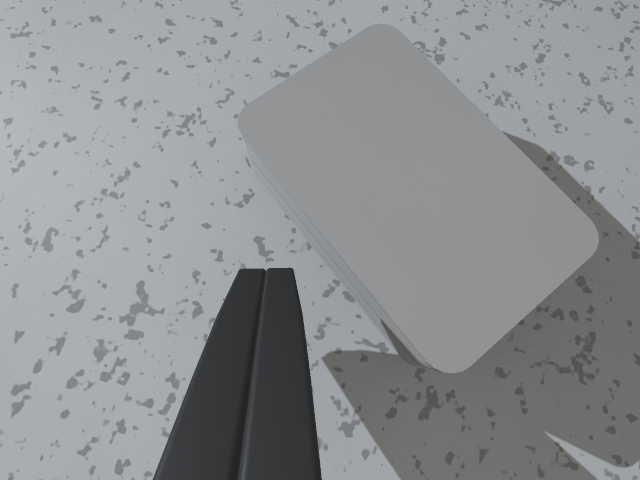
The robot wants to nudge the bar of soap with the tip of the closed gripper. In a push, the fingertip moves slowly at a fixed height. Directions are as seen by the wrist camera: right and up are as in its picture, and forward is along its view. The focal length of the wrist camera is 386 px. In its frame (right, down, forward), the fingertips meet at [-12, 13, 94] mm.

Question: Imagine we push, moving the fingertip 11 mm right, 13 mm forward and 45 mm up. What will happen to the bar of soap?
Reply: It slides, and turns clockwise by about 30° (seen from above).

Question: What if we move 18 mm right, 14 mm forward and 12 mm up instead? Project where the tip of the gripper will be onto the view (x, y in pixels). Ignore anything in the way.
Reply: [339, 243]
